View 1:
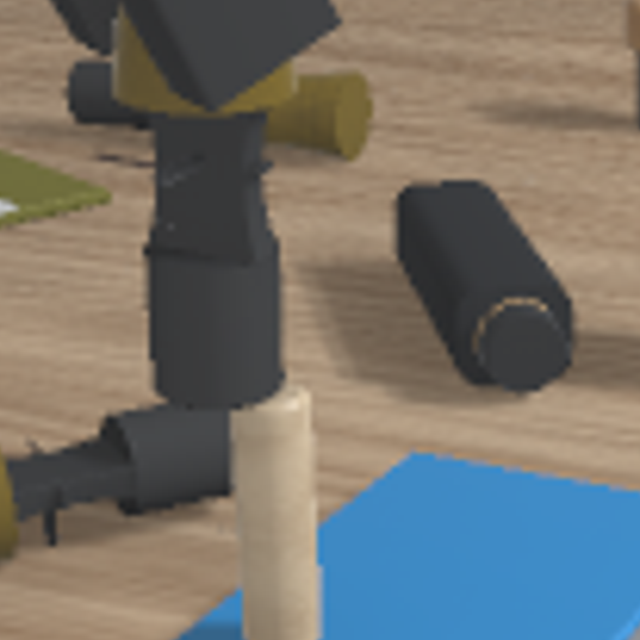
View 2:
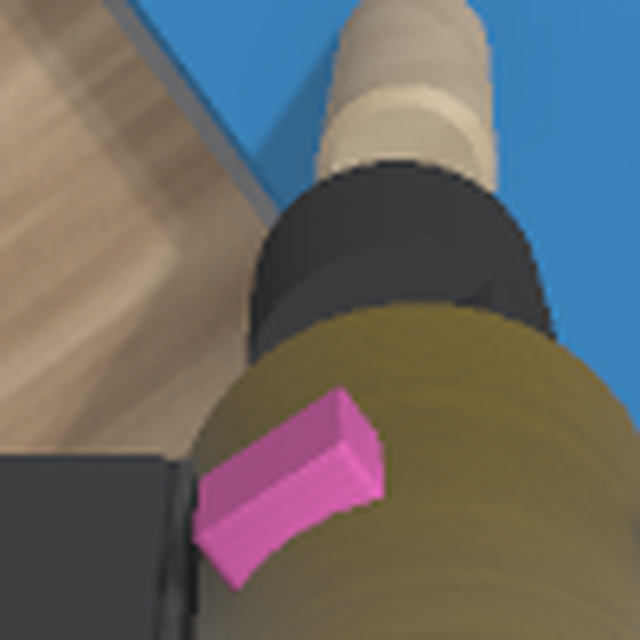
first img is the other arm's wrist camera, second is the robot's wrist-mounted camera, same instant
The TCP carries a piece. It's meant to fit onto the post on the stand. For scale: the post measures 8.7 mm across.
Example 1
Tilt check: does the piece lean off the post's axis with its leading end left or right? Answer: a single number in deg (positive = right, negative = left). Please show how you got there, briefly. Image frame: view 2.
Leading end at (395, 297)
30 mm back along its center line: (416, 518)
If it were straight, that would be at (381, 518)
The difference has a component of 34.6 px right
At about 26.25 px/mm, that's 34.6 / 26.25 = 1.3 mm
Its tail end leans asin(1.3 / 30) = 2° that way, so its leading end points left
So: -2
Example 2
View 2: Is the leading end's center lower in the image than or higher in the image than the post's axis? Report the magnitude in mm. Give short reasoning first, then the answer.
Leading end at (395, 297), post at (406, 176)
Gap along the axis ≈ 1.7 mm
Pushed straight on, it lands at (396, 288)
Its miss has a component of 111.9 px down in the image
Scale that way ≈ 19.95 px/mm
Offset = 111.9 / 19.95 = 5.6 mm
So: lower, 5.6 mm
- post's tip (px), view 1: (269, 391)
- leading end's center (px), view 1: (218, 385)
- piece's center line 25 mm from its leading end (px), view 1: (208, 157)
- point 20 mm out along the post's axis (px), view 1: (259, 211)
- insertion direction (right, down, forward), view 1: [0.00, 0.91, 0.42]
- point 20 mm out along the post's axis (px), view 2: (399, 292)
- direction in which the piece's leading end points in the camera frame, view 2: [-0.01, -0.45, 0.89]
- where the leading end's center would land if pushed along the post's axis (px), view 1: (219, 400)
